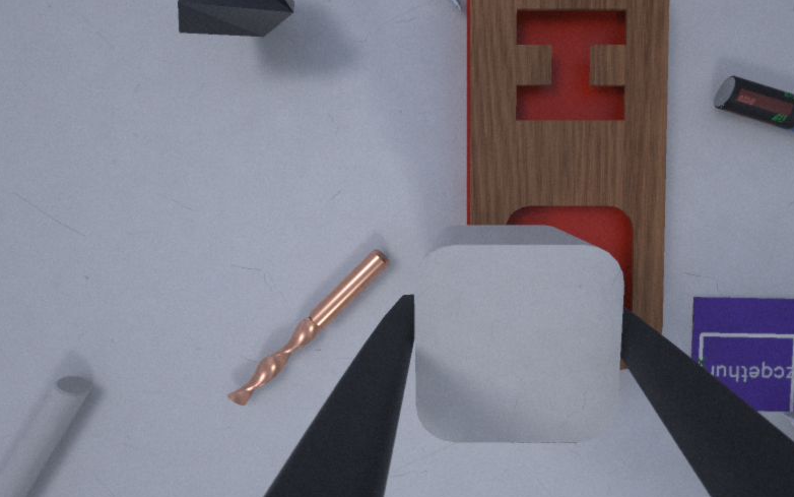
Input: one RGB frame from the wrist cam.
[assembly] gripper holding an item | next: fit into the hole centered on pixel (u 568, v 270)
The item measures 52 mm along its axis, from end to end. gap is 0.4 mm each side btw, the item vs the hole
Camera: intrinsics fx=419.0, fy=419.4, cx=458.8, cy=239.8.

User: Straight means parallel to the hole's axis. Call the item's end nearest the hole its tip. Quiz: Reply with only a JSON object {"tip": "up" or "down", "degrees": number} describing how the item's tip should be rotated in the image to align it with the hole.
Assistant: {"tip": "down", "degrees": 5}
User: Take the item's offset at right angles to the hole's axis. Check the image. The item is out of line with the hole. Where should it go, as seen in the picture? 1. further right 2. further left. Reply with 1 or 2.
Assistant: 1
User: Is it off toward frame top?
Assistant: No
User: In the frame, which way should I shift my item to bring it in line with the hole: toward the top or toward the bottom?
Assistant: top
